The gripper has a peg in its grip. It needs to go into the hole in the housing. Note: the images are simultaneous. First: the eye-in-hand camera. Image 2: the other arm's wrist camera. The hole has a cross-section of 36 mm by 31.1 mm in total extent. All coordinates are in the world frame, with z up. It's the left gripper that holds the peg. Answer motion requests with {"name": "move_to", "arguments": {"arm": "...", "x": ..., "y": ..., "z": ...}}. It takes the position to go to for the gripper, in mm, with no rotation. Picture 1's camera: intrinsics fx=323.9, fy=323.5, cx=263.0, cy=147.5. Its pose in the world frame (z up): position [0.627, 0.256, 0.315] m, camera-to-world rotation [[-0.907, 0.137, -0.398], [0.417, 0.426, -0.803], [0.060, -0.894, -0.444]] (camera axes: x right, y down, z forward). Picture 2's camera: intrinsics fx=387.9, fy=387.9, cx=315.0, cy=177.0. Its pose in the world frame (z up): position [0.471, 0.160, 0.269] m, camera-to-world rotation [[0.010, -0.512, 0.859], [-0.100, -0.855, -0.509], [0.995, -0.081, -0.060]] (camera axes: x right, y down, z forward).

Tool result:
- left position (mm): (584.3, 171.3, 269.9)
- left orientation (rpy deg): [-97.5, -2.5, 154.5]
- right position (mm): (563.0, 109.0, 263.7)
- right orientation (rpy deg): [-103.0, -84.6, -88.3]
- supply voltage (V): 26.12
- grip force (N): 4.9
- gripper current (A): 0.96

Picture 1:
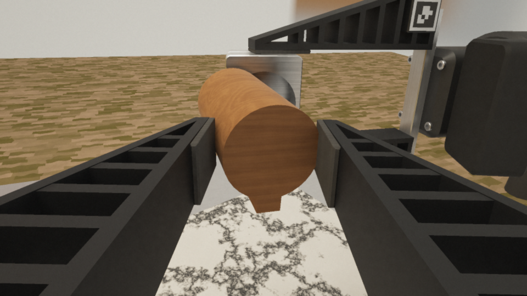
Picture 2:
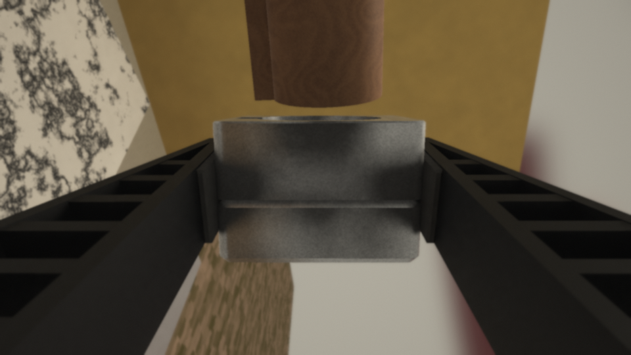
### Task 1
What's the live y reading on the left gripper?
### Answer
171.3
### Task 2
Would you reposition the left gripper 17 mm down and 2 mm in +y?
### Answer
{"name": "move_to", "arguments": {"arm": "left", "x": 584.3, "y": 173.3, "z": 252.9}}
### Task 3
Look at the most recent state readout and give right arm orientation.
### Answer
[-103.0, -84.6, -88.3]
